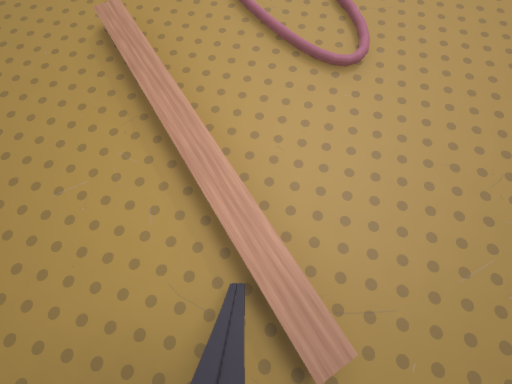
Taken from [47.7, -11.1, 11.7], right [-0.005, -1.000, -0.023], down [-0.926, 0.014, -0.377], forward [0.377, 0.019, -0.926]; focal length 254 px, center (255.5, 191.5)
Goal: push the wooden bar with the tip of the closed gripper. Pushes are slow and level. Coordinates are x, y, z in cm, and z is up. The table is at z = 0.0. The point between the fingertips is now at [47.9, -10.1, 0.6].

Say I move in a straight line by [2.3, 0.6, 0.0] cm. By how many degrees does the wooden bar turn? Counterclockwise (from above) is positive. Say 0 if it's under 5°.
0
